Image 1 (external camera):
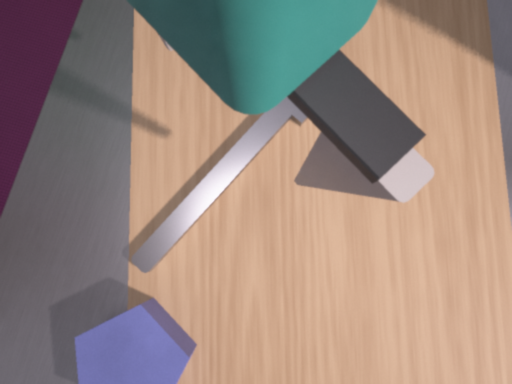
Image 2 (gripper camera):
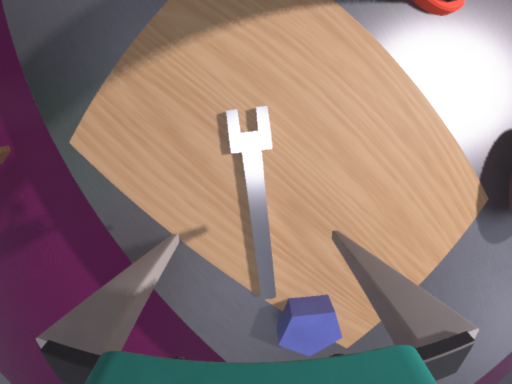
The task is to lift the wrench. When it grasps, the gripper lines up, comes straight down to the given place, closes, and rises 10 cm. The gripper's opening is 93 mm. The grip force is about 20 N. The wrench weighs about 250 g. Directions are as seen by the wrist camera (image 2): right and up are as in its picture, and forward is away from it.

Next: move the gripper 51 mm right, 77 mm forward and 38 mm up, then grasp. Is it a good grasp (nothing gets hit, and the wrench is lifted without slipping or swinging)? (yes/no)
no
